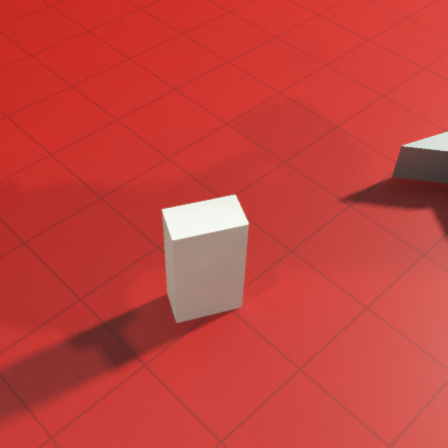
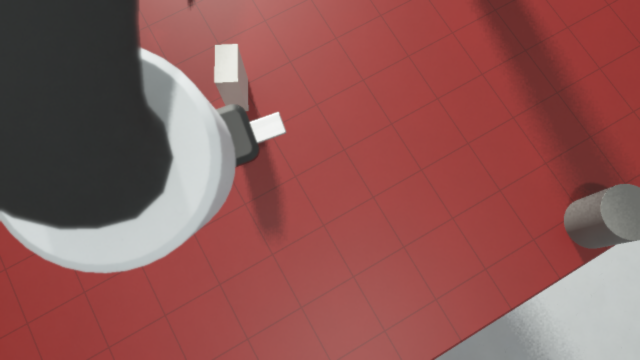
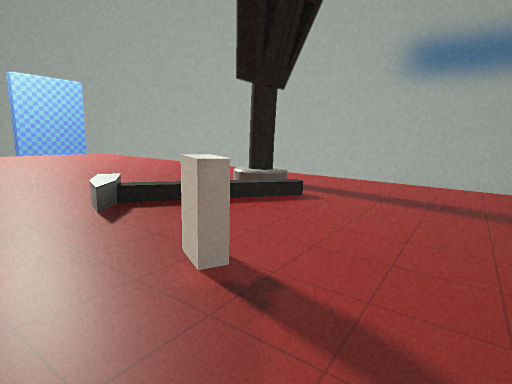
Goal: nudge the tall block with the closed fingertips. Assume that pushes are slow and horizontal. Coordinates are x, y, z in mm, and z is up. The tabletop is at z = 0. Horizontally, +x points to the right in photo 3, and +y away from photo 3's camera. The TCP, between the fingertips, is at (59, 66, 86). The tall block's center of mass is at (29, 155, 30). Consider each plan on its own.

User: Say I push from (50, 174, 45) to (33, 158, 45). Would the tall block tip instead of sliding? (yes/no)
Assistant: yes

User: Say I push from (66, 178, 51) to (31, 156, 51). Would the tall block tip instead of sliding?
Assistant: Yes
